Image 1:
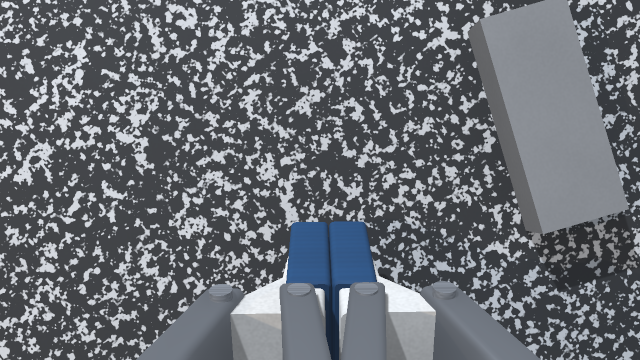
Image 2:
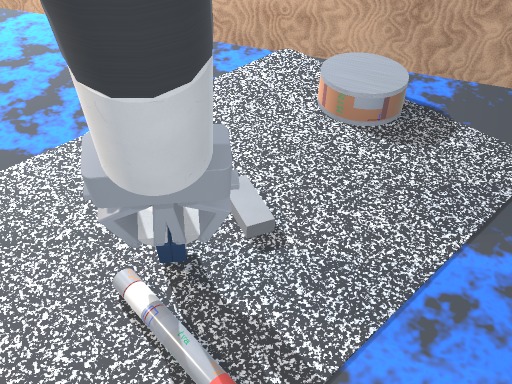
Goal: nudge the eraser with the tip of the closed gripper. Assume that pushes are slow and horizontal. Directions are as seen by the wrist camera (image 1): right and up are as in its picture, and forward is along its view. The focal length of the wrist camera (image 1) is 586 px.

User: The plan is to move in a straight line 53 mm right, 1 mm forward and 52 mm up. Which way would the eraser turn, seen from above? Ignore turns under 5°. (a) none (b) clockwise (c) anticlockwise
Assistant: b

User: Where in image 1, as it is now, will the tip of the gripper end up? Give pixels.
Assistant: (531, 66)

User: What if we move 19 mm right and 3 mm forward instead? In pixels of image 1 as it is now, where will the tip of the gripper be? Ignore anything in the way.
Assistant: (401, 264)

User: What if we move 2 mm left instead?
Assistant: (319, 266)

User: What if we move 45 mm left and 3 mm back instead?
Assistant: (150, 267)

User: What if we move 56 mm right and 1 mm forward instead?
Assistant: (544, 265)
